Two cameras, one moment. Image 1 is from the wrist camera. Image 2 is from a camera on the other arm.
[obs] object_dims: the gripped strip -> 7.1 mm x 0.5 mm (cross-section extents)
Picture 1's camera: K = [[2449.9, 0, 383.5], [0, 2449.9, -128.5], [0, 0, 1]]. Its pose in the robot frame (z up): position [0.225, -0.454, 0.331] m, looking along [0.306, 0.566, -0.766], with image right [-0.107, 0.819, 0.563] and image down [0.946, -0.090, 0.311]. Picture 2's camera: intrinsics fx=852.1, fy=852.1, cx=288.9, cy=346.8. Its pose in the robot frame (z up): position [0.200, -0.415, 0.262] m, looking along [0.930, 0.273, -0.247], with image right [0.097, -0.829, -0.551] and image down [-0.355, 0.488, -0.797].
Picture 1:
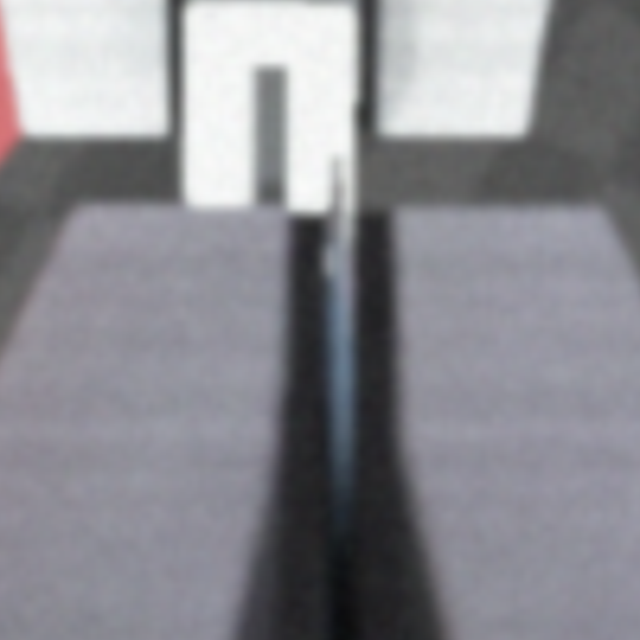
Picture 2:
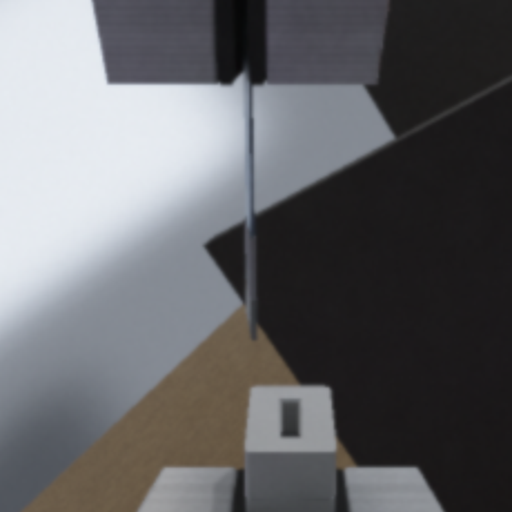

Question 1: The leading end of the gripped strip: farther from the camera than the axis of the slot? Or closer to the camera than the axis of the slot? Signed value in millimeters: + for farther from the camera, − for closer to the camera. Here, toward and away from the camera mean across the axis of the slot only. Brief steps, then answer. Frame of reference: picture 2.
Picture 2: tip at (251, 326), slot at (290, 416)
Picture 1: tip at (342, 221), slot at (269, 141)
Let g be the gap along the axis, d the offset away from picture 2's camera, and s the offset to the right in picture 2
s ≈ -3.8 mm
In picture 2 it looks 8.8 mm out along the axis: 0.9 g + 0.43 d + 0.01 s = 8.8
In picture 1 it looks 3.6 mm out along the axis: 0.41 g + 0.91 d + 0.08 s = 3.6
Solving: g = 9.9 mm, d = -0.2 mm
So: -0.2

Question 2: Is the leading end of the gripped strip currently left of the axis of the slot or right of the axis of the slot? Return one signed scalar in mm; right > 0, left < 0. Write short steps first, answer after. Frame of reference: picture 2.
Tip at (251, 326), slot at (290, 416)
Gap along the axis ≈ 9.8 mm
Pushed straight in, it lands at (253, 417)
Its miss has a component of 37.4 px left
Scale that way ≈ 9.85 px/mm
Offset = 37.4 / 9.85 = 3.8 mm
So: -3.8

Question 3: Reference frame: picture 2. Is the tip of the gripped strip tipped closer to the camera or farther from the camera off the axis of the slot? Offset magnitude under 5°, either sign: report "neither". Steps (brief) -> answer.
Tip at (251, 326)
20 mm back along its center line: (248, 115)
If it were straight, that would be at (247, 114)
The difference has a component of 1.2 px closer to the camera
At about 1.18 px/mm, that's 1.2 / 1.18 = 1.0 mm
Its back end leans asin(1.0 / 20) = 3° that way, so its tip points farther from the camera
So: neither

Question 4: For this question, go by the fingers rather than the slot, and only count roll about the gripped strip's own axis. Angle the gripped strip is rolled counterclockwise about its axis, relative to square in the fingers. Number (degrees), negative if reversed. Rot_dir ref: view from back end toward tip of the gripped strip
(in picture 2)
+6

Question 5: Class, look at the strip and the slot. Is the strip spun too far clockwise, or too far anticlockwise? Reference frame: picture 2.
anticlockwise

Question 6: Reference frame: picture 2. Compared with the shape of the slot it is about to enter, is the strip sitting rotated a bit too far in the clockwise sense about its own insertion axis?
No
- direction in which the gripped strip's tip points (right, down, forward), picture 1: [-0.01, -0.26, 0.97]
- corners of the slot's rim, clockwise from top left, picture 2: (281, 399), (299, 399), (300, 435), (280, 435)
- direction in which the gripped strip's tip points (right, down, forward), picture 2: [0.00, 0.91, 0.40]
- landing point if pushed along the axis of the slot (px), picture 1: (342, 137)
